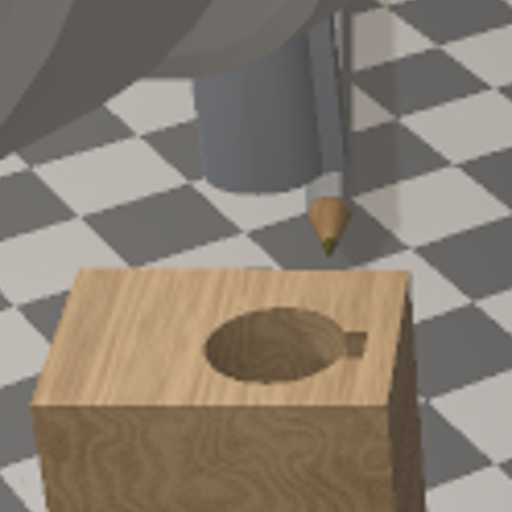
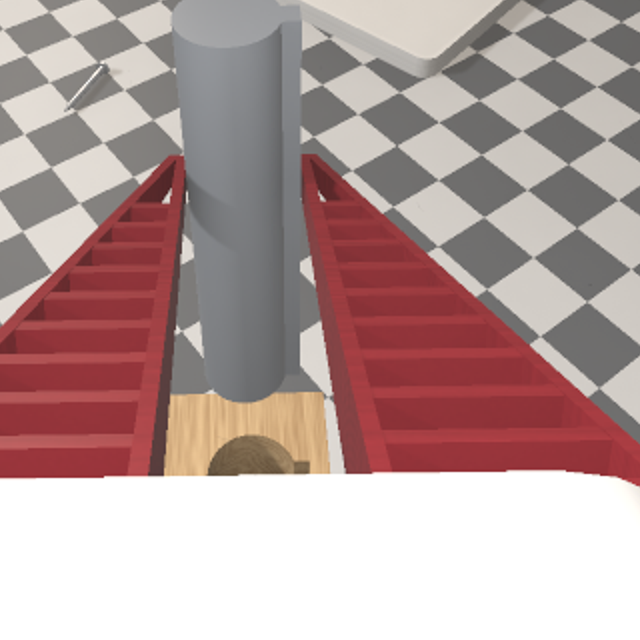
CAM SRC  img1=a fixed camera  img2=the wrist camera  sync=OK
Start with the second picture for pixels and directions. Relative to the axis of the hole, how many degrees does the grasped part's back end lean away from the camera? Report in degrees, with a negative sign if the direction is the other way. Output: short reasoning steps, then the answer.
If it were straight, the grasped part would be seen about 33° from end-on
It's seen about 36° from end-on
Its back end leans 36 - 33 = 3° away from the camera, so its tip points toward the camera
=> 3
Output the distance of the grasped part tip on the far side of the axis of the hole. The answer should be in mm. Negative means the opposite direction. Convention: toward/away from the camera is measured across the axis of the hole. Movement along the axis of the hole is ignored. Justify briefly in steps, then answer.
The second picture: tip at (245, 367), hole at (252, 476)
The first picture: tip at (266, 167), hole at (275, 345)
Let g be the gap along the axis, d the offset away from the second picture's camera, and s the offset to the right in the second picture
s ≈ -1.7 mm
In the second picture it looks 25.1 mm out along the axis: 0.46 g + 0.89 d + 0.01 s = 25.1
In the first picture it looks 29.4 mm out along the axis: 0.84 g + 0.53 d - 0.11 s = 29.4
Solving: g = 25.2 mm, d = 15.2 mm
=> 15.2
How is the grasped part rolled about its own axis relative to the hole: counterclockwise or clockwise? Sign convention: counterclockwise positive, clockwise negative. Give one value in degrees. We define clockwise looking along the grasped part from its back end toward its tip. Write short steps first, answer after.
Across its tip, its midline runs from (198, 369) to (292, 366)
Matched to the hole, that would run from (198, 369) to (292, 366)
So it's rolled about 0°
=> 0
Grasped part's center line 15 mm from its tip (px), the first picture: (255, 84)
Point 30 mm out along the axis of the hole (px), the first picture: (259, 188)
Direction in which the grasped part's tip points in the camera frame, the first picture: [0.01, 0.86, 0.51]
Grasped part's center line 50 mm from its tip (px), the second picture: (237, 226)
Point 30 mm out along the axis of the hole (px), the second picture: (252, 413)
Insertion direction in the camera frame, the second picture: [0.01, 0.75, 0.66]
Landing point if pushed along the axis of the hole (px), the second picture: (245, 421)
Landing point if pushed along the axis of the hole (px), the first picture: (278, 295)
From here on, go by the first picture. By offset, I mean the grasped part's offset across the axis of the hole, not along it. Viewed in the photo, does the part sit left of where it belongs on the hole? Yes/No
No
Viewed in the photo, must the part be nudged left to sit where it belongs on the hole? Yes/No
Yes
